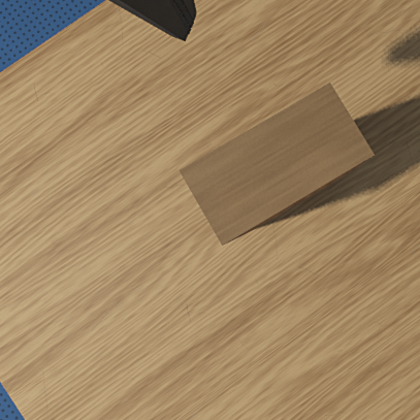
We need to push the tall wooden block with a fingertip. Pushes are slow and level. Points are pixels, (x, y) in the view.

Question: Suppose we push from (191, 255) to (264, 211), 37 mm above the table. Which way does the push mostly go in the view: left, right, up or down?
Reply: right

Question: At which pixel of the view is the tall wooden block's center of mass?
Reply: (283, 173)

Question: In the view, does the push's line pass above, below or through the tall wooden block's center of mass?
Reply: Below it

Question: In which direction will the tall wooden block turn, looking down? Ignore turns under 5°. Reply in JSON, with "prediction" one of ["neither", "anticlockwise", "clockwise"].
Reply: {"prediction": "anticlockwise"}
